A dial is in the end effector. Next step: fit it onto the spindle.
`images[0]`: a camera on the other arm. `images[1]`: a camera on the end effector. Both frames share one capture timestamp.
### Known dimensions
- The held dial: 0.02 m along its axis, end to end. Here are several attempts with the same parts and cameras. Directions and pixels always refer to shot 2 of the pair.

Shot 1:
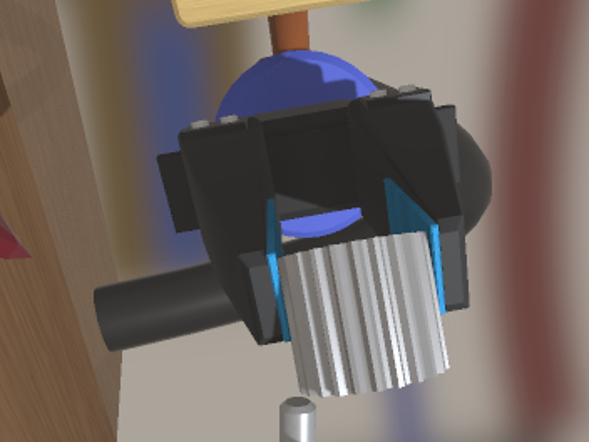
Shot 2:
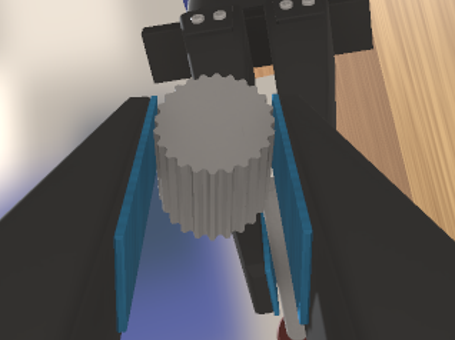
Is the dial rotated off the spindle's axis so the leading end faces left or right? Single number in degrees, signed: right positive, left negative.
-9
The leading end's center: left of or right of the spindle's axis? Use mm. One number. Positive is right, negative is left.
-11.5
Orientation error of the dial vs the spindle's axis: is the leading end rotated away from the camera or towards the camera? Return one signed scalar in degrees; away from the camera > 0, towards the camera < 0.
14

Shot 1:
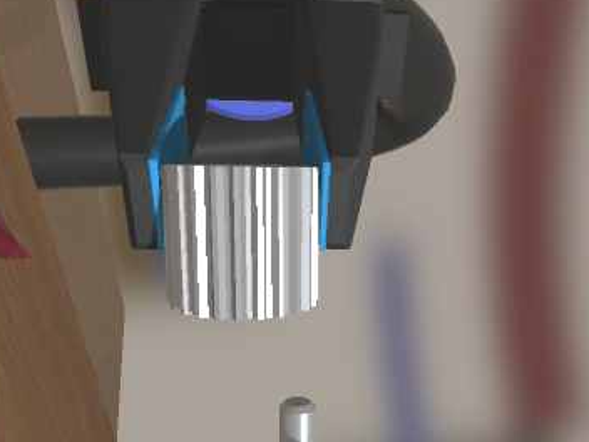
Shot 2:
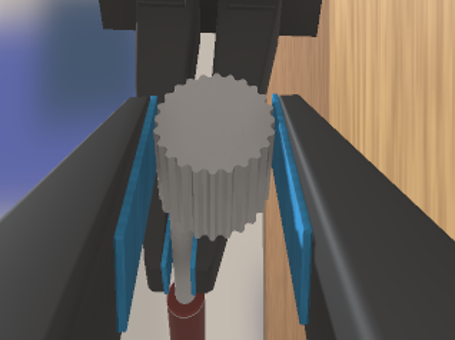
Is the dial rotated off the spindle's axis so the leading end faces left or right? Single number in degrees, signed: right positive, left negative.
0
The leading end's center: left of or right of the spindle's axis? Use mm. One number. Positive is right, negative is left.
7.5
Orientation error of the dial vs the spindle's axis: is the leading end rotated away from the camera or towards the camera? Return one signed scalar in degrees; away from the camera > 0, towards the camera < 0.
0

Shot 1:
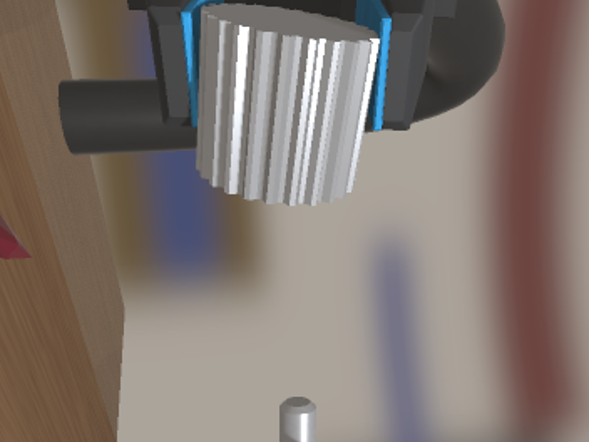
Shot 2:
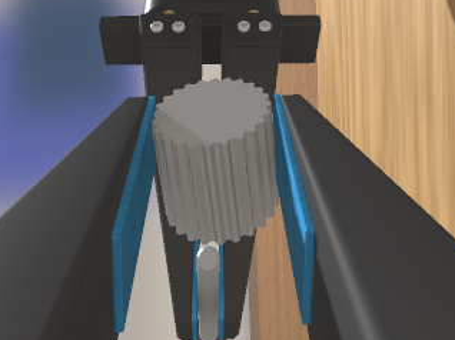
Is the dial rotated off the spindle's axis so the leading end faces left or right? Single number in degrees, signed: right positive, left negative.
7
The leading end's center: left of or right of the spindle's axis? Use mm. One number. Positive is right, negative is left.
3.2
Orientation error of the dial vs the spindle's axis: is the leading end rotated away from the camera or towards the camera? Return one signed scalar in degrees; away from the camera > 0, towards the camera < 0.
-19
